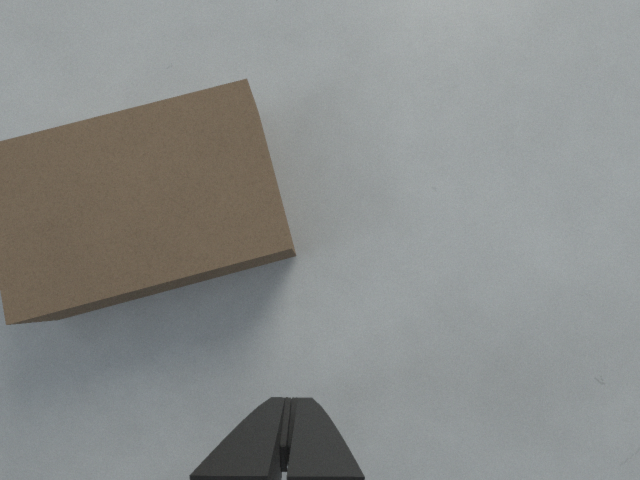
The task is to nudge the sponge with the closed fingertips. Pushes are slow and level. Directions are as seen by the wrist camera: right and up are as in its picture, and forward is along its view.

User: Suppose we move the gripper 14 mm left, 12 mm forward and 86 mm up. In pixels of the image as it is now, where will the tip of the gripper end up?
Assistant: [256, 165]

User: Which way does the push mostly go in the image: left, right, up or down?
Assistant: up

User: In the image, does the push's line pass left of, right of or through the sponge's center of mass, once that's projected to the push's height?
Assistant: Right of it

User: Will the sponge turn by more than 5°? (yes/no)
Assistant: yes

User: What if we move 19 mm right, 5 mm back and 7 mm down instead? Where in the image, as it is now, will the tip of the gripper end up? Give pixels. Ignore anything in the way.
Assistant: [347, 435]

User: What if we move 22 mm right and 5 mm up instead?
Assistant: [355, 395]

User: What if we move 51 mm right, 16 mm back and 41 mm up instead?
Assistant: [455, 297]
